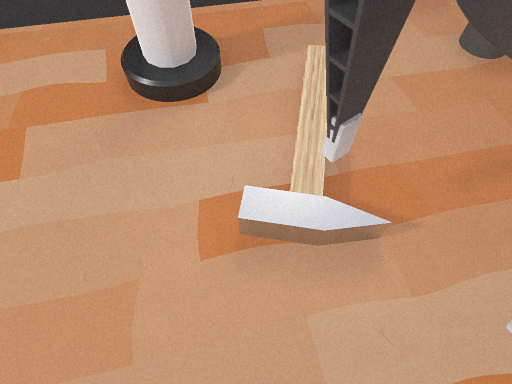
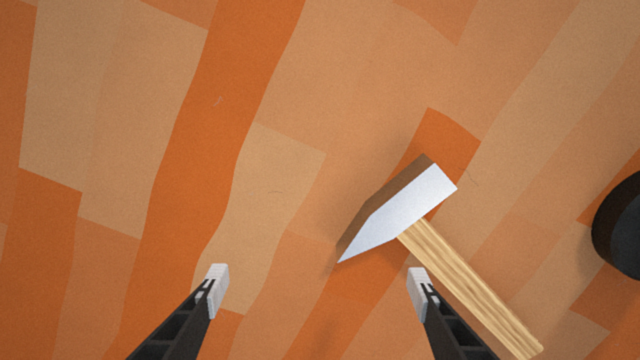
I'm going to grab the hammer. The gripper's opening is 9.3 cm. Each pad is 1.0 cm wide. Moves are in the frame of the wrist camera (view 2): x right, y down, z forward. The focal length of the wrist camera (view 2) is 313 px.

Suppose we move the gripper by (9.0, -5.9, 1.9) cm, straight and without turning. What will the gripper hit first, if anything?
Nothing
